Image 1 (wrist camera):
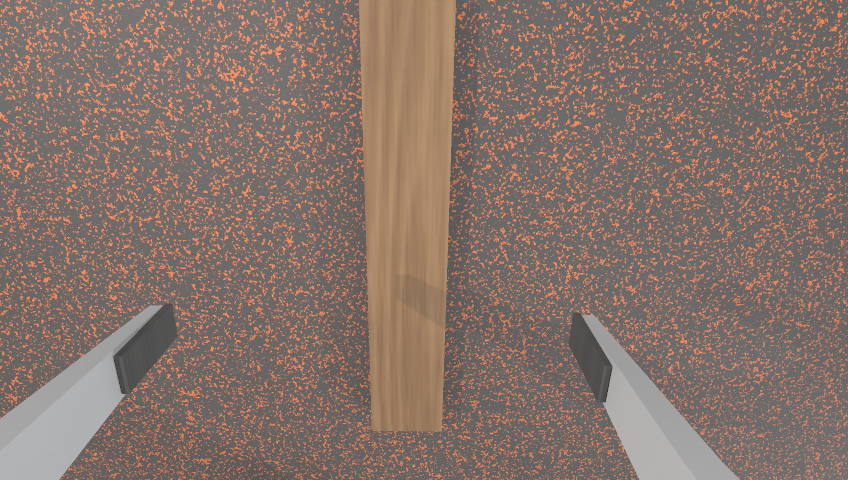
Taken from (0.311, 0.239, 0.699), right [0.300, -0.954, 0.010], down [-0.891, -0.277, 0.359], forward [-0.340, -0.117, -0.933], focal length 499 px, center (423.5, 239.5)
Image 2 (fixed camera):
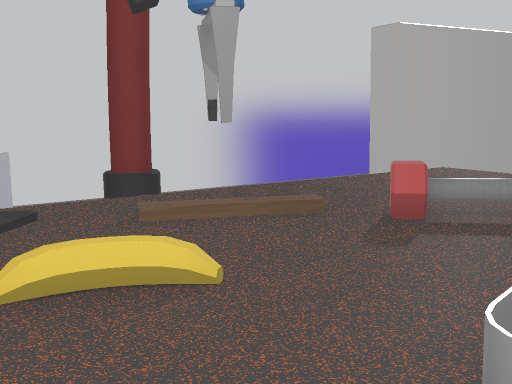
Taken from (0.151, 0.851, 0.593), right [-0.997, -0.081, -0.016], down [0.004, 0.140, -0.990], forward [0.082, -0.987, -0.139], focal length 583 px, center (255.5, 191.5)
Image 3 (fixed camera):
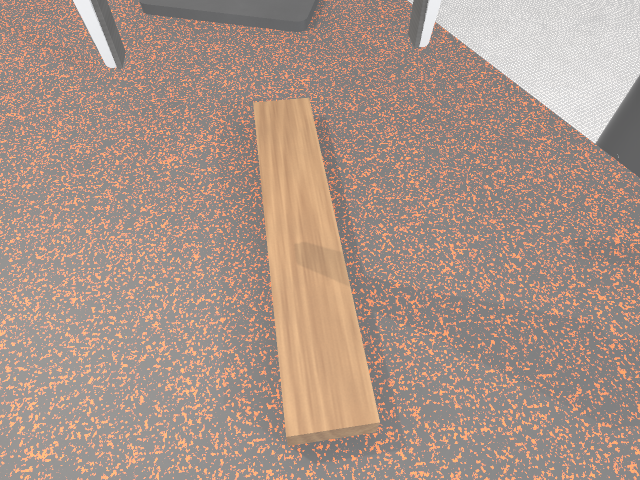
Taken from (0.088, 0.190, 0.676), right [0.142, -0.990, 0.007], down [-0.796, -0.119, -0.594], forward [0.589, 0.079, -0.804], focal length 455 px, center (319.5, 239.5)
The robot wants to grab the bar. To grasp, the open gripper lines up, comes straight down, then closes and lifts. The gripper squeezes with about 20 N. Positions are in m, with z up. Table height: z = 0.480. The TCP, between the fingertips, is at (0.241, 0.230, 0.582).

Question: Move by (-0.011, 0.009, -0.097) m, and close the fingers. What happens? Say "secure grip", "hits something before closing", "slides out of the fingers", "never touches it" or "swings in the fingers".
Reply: secure grip

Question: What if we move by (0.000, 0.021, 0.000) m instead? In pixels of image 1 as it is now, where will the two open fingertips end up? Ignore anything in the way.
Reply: (96, 299) and (499, 308)

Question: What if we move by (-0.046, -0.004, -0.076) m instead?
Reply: (248, 322) and (488, 327)
